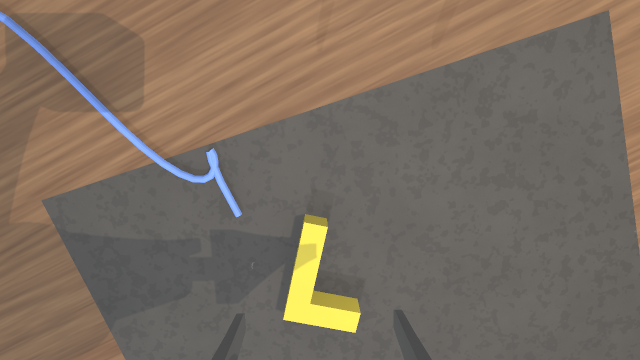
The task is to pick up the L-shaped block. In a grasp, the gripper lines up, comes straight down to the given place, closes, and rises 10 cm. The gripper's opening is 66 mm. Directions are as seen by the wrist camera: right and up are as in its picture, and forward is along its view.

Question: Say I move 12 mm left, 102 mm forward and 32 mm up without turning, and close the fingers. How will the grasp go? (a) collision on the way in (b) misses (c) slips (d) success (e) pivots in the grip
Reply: d
